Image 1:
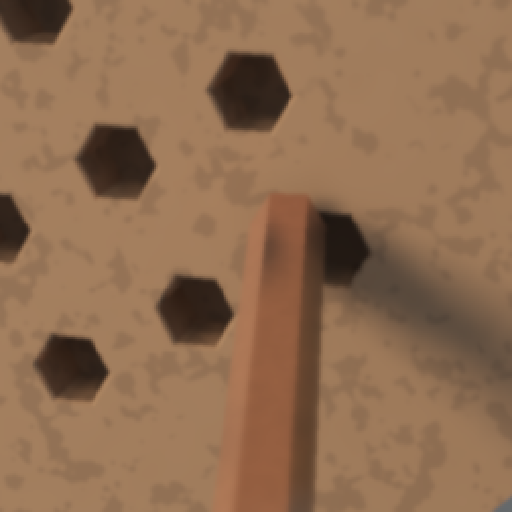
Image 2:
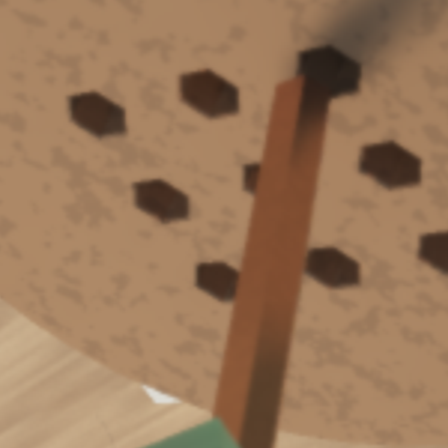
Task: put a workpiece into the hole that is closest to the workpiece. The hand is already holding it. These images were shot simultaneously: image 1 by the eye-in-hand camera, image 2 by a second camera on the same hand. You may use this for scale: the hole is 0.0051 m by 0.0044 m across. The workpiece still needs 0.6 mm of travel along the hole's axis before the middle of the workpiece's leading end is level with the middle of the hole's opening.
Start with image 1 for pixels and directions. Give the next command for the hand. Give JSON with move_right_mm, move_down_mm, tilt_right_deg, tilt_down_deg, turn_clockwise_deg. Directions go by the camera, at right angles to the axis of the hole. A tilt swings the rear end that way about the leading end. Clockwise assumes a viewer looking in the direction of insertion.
{"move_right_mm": 2.4, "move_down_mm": 1.8, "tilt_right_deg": -10, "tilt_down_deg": -11, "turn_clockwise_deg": 0}
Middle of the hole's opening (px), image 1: (328, 250)
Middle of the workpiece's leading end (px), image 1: (288, 222)
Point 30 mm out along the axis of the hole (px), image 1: (201, 429)
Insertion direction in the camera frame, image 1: [0.23, -0.41, 0.88]
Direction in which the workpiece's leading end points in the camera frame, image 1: [0.05, -0.59, 0.81]
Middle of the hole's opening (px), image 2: (329, 72)
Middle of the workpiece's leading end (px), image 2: (303, 97)
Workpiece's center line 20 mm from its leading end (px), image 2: (270, 284)
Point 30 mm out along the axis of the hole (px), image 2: (191, 409)
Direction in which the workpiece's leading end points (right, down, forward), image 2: [0.15, -0.66, 0.74]
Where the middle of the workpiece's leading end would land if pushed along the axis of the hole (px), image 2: (306, 91)
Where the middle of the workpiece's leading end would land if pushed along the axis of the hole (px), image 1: (290, 219)

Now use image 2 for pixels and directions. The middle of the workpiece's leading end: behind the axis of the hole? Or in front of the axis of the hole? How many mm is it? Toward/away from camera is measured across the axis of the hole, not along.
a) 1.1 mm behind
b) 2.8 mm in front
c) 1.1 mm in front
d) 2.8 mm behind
d

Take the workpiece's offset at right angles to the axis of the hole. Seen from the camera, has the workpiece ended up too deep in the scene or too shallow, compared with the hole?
Too deep

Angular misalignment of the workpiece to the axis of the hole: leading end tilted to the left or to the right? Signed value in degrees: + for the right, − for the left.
-8
